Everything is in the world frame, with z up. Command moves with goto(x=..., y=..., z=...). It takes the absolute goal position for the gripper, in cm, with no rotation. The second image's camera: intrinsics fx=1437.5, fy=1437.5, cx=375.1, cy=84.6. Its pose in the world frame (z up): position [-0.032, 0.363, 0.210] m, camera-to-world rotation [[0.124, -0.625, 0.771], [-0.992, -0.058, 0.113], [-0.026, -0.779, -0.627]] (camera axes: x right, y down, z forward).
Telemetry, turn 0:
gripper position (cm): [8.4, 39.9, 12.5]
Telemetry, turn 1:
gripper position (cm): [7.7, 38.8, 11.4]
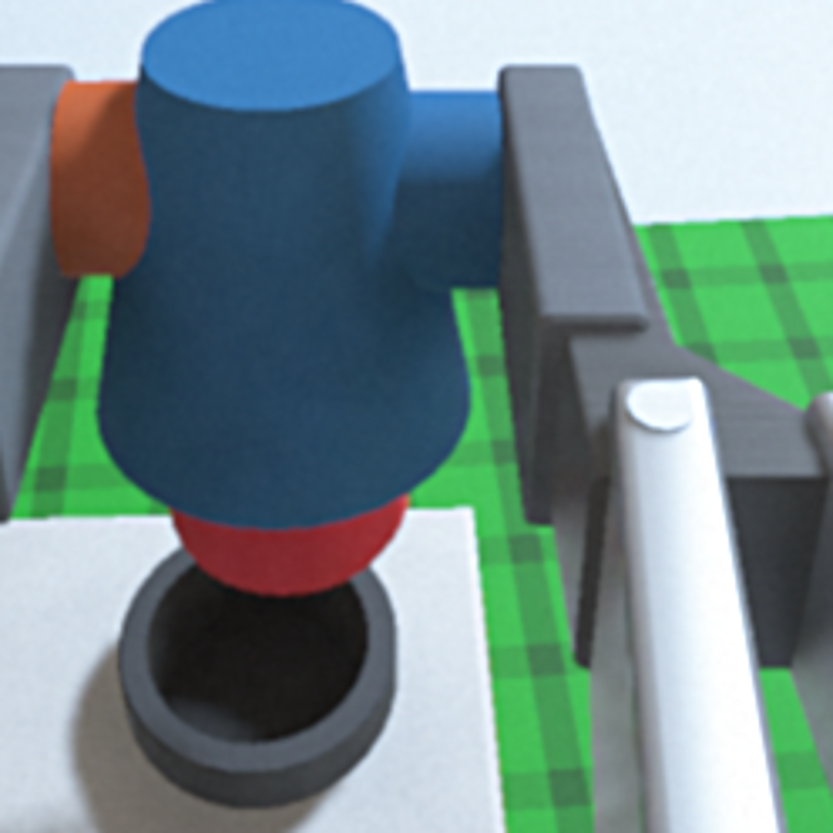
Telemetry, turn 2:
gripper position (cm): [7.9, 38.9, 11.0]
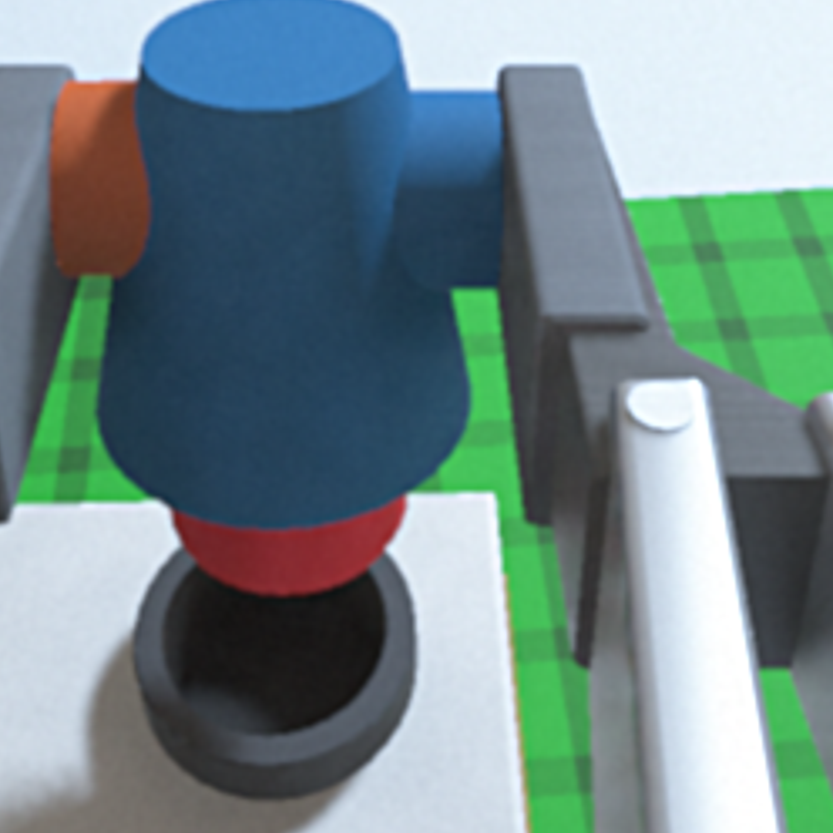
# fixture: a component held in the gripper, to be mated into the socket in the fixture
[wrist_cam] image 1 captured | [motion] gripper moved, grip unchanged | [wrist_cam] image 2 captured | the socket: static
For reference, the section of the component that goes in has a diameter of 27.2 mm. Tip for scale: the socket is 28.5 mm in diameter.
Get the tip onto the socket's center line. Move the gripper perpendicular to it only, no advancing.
goto(x=7.9, y=39.2, z=11.0)
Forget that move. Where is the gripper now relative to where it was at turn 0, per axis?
[-0.5, -1.0, -1.5]
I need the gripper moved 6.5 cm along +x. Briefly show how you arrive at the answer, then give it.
Now at [7.9, 38.9, 11.0]
Move by [6.5, 0.0, 0.0]
x: 7.9 + 6.5 = 14.4
y: 38.9 + 0.0 = 38.9
z: 11.0 + 0.0 = 11.0
Answer: goto(x=14.4, y=38.9, z=11.0)
